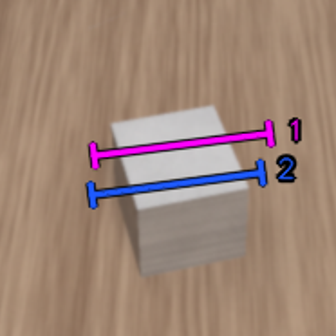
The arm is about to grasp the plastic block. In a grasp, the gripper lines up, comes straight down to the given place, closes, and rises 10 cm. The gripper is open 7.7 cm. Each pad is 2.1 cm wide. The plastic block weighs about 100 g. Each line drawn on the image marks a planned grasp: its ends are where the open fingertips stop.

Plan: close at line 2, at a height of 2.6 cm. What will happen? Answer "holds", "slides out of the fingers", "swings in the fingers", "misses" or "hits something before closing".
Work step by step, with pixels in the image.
Open fingertips: [92, 195] and [261, 172]
Way in: clear.
The fingers overlap it by 1.8 cm from their tips.
Width at the pads: 4.9 cm
Once gripped, the pads press on it about 5° from head-on.
Weight: about 100 g
Center of mass: [177, 189], 0.1 cm horizontally from the middle of where it's gripped
The pads can hold that.
Answer: holds
